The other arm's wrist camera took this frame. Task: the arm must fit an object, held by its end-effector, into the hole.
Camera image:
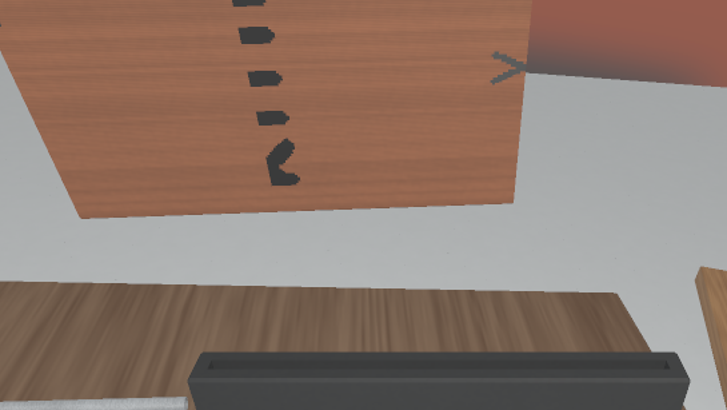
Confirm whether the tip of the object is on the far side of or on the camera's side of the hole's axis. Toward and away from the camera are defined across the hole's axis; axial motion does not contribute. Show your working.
Leading end at (300, 210), hole at (438, 364)
Gap along the axis ≈ 12.9 mm
Pushed straight in, it lands at (312, 296)
Its miss has a component of 77.8 px away from the camera
Scale that way ≈ 4.53 px/mm
Offset = 77.8 / 4.53 = 17.2 mm
=> far side
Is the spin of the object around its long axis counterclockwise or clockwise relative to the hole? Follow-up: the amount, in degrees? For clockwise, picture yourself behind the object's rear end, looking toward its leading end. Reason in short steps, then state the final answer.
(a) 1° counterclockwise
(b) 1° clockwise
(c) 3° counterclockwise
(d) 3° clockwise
Across its leading end, its midline runs from (93, 217) to (502, 202)
Matched to the hole, that would run from (97, 210) to (503, 209)
So it's rolled about 3° counterclockwise
=> c
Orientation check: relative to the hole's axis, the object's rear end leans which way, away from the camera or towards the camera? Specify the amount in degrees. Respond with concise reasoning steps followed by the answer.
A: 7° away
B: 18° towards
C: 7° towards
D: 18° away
If it were straight, the object would be seen about 65° from end-on
It's seen about 58° from end-on
Its rear end leans 65 - 58 = 7° towards the camera, so its leading end points away from the camera
=> C
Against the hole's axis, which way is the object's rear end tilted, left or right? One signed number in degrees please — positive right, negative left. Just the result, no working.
-1
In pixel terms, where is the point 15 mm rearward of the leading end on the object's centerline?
(278, 91)
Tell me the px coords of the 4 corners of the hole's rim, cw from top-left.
(216, 360), (661, 360), (665, 369), (212, 369)
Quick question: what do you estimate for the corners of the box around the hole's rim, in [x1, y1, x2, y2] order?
[212, 360, 665, 369]
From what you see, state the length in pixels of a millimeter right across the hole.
8.3
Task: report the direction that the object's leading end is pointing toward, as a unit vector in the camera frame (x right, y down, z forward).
[0.00, 0.72, 0.69]
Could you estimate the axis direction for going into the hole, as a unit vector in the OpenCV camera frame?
[0.00, 0.80, 0.60]
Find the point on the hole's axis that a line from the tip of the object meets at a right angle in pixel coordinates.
(438, 271)
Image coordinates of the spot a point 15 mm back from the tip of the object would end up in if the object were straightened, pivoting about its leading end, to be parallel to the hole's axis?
(282, 86)
